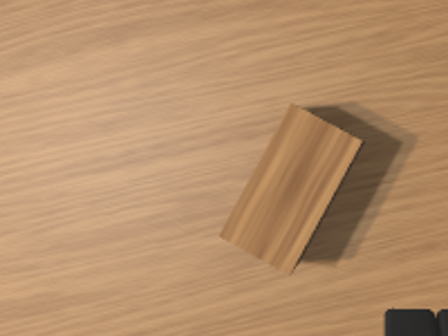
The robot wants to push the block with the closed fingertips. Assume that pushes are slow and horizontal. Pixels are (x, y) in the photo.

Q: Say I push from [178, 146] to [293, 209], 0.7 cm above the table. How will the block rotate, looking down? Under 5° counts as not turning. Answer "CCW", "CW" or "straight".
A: CCW
